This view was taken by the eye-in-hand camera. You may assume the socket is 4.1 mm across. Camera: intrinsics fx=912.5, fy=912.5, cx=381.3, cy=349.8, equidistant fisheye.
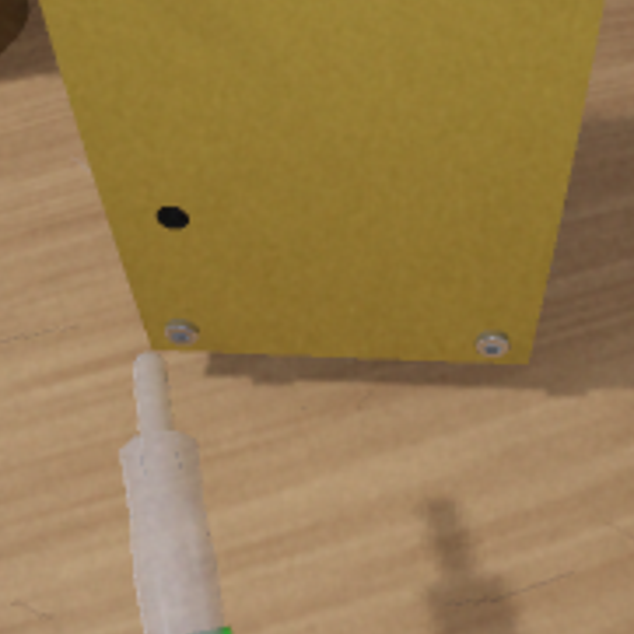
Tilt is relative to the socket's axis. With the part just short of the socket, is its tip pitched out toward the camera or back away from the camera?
Back away from the camera
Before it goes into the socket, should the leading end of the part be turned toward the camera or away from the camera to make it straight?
toward
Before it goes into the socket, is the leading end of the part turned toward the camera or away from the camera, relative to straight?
away
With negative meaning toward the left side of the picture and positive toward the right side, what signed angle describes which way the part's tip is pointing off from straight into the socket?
-15.1°
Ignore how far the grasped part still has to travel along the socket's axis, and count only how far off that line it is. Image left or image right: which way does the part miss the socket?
Image right
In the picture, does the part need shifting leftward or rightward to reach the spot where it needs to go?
It needs shifting leftward.
